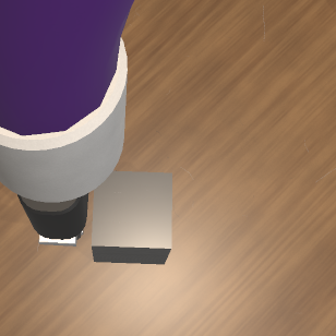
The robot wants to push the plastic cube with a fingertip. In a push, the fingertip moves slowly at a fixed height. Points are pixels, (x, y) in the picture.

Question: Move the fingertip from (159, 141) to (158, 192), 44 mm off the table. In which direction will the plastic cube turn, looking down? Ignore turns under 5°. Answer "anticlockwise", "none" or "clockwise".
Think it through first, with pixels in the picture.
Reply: In the picture, it goes mostly down.
The center of mass is at (131, 219). Projected to the push's height, it's at (131, 213).
The push's line passes right of the center of mass.
Pushing down, right of the center of mass, turns it clockwise.
Answer: clockwise
